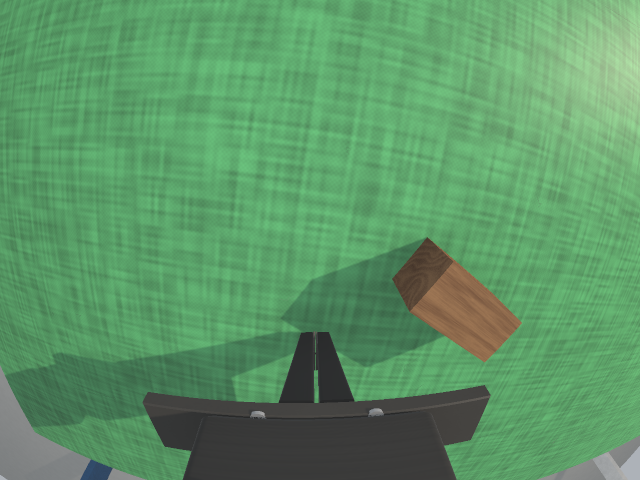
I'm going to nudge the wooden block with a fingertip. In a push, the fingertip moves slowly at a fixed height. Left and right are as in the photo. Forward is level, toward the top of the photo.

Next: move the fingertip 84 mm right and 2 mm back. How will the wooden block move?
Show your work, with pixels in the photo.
The push goes from (315, 340) to (485, 332).
In the photo, it goes mostly right.
The center of mass is at (458, 301). Projected to the push's height, it's at (451, 293).
The push's line passes below the center of mass.
Pushing right, below the center of mass, turns it counterclockwise.
Answer: It slides, and turns counterclockwise by about 20° (seen from above).
